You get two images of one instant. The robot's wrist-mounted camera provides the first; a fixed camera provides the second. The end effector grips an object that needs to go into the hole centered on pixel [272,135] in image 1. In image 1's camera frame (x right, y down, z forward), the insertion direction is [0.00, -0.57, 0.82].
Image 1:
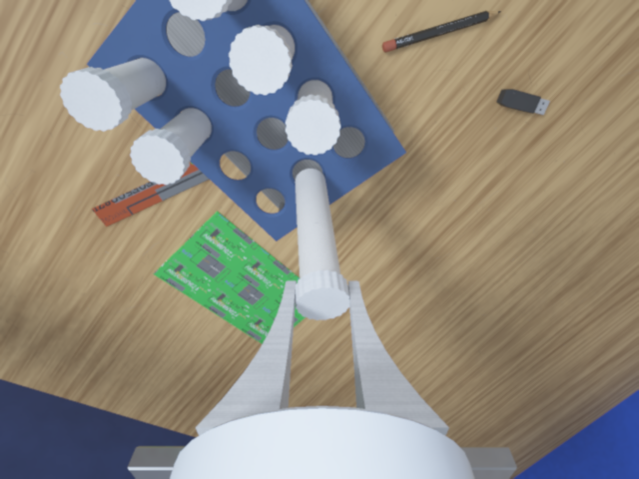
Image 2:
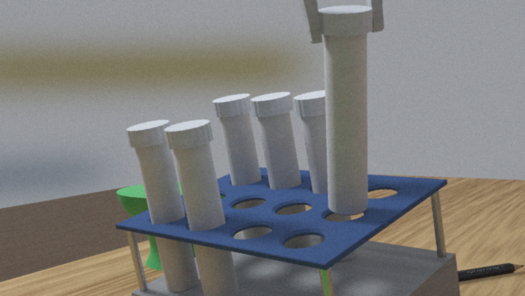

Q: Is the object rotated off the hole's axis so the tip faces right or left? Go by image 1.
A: Left
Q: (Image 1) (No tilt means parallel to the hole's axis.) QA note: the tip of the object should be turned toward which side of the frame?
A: Right
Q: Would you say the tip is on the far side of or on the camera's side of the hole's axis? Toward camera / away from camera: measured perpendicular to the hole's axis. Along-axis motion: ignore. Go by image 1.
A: Far side
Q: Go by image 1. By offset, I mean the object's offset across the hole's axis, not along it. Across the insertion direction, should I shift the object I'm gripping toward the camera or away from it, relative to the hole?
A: I should shift it toward the camera.
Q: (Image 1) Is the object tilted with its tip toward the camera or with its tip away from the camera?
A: It's tilted 7° with its tip toward the camera.
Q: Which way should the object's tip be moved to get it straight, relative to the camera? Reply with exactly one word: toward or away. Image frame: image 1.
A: away
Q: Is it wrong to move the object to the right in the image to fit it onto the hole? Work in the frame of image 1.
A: Yes
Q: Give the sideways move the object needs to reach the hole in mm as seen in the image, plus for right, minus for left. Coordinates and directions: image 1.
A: -29 mm
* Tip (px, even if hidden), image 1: x=310, y=180
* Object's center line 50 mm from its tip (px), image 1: x=315, y=230
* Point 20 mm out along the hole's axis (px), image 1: x=268, y=146
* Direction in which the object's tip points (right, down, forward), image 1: [-0.09, -0.68, 0.73]
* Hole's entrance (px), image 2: x=293, y=206
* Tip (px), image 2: x=348, y=207
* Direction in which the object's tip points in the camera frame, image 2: [0.06, 0.94, 0.35]
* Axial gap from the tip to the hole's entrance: 3 mm
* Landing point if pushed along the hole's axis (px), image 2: x=348, y=213
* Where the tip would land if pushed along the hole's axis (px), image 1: x=310, y=178
